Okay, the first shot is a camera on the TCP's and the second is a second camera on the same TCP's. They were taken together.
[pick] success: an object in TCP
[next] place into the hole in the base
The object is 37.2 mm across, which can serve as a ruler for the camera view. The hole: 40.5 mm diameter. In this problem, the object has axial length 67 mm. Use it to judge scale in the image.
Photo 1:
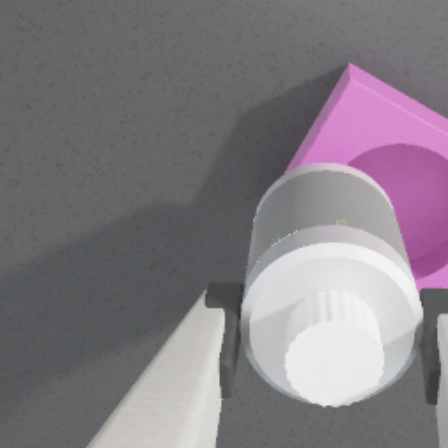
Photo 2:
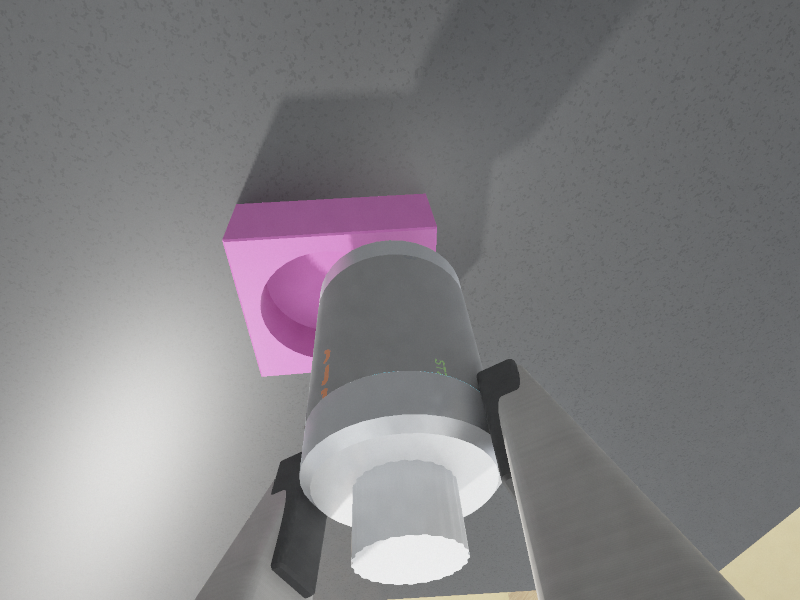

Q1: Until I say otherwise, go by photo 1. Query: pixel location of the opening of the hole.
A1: (398, 215)
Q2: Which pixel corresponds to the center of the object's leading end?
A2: (324, 227)
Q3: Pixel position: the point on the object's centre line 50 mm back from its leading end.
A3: (331, 320)
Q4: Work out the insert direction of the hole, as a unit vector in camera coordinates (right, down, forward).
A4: [0.03, -0.34, 0.94]
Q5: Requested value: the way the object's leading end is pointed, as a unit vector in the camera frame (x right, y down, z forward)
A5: [-0.02, -0.34, 0.94]
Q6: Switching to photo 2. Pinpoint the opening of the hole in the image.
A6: (331, 310)
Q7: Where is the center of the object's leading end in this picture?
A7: (390, 295)
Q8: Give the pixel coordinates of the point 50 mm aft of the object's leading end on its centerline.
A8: (403, 464)
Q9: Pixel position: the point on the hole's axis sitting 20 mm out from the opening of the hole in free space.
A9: (330, 358)
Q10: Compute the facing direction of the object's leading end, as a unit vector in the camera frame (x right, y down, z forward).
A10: [-0.06, -0.63, 0.77]
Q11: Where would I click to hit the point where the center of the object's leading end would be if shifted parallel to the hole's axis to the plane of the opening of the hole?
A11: (388, 277)
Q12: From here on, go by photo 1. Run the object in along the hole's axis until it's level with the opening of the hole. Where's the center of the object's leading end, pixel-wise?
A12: (325, 215)
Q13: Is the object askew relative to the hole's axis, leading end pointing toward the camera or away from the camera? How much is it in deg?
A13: Toward, 0.3°
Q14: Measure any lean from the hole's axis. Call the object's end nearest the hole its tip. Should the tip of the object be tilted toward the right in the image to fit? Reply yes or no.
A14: yes
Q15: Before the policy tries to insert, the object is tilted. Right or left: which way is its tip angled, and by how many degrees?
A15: Left, 2.6 degrees
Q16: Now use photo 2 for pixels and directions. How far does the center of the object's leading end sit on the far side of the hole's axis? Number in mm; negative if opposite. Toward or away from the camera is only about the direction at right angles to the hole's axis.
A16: -10.6
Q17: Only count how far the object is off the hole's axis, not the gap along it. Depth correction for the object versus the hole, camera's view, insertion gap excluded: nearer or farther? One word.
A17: farther
